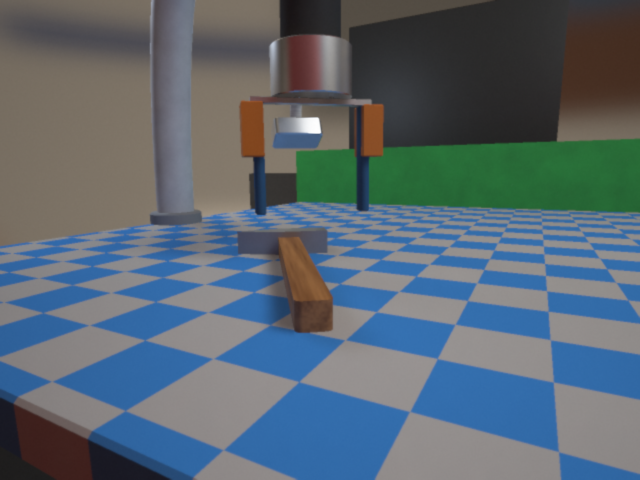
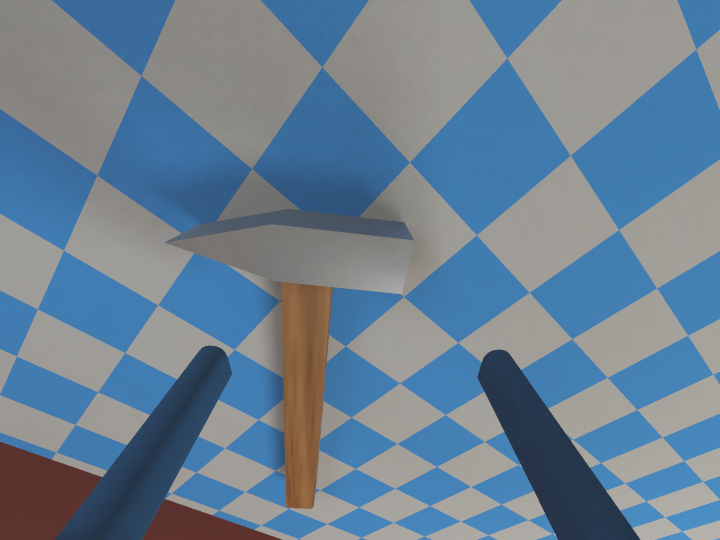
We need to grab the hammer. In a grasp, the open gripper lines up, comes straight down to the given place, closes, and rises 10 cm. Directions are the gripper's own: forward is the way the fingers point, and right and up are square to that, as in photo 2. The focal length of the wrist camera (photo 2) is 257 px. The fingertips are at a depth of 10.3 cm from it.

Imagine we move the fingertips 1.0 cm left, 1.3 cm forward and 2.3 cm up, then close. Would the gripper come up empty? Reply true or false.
true

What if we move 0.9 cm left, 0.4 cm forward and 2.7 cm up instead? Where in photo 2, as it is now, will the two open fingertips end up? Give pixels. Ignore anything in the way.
(197, 297) and (466, 301)

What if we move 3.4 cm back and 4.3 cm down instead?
(213, 524) and (490, 525)
